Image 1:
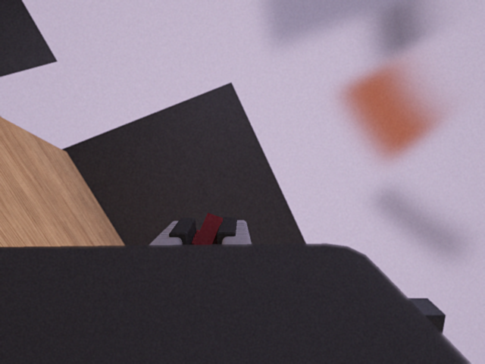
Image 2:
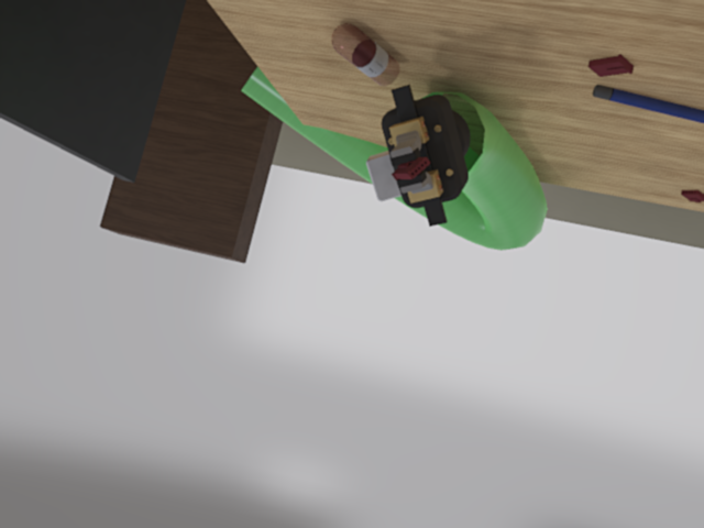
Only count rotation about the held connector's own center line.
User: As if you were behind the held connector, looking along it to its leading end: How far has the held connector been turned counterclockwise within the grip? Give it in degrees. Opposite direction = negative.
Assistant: -20
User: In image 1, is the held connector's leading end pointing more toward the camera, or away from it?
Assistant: away
